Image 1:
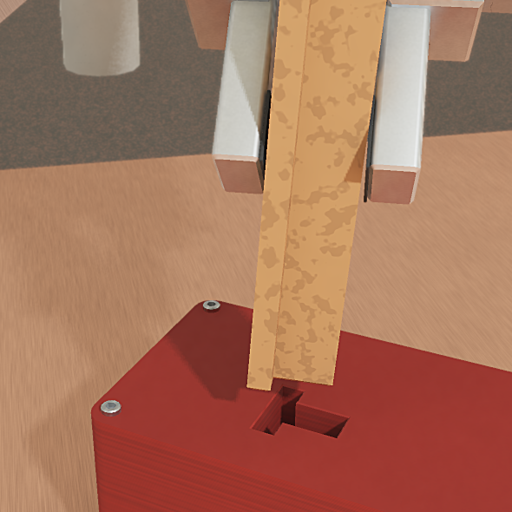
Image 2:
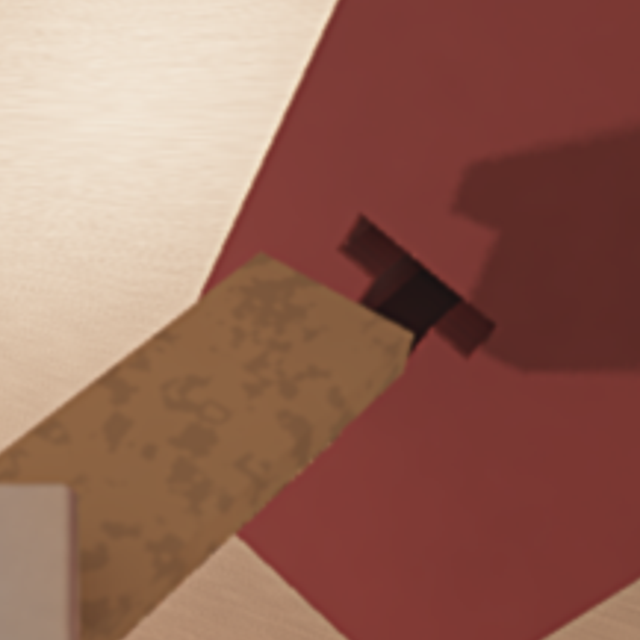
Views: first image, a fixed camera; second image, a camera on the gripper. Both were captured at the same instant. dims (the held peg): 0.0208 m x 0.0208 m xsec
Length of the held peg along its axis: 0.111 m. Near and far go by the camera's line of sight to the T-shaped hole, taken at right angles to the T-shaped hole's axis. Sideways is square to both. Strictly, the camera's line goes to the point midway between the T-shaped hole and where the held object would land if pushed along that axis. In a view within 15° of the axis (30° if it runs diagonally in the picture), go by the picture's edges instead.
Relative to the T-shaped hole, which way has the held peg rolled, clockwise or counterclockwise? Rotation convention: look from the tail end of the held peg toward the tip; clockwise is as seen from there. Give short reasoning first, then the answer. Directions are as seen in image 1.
Across its tip, its midline runs from (257, 367) to (328, 377)
Matched to the T-shaped hole, that would run from (259, 361) to (326, 383)
So it's rolled about 17° counterclockwise
=> Counterclockwise
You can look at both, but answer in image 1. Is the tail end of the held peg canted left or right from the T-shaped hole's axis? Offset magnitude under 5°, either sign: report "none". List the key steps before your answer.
Tip at (292, 372)
50 mm back along its center line: (312, 196)
If it were straight, that would be at (299, 193)
The difference has a component of 13.1 px right
At about 4.35 px/mm, that's 13.1 / 4.35 = 3.0 mm
Its tail end leans asin(3.0 / 50) = 3° that way, so its tip points left
=> none
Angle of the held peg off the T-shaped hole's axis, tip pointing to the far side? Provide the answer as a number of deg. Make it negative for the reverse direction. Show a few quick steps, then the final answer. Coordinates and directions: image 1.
If it were straight, the held peg would be seen about 56° from end-on
It's seen about 54° from end-on
Its tail end leans 56 - 54 = 2° to the near side, so its tip points to the far side
=> 2
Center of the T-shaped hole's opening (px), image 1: (304, 416)
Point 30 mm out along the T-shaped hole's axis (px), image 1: (309, 318)
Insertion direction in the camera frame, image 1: [0.00, 0.89, 0.47]
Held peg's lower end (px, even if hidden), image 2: (327, 353)
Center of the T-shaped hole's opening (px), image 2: (387, 324)
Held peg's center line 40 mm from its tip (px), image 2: (98, 554)
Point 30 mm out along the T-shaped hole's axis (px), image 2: (247, 447)
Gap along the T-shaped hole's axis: 13.8 mm
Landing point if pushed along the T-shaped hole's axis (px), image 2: (388, 300)
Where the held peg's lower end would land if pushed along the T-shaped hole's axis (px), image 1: (290, 416)
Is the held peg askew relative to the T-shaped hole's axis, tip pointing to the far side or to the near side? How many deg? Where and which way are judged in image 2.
Near side, 4°
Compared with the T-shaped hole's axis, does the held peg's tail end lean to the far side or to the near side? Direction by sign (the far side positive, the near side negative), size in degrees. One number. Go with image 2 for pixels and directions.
4
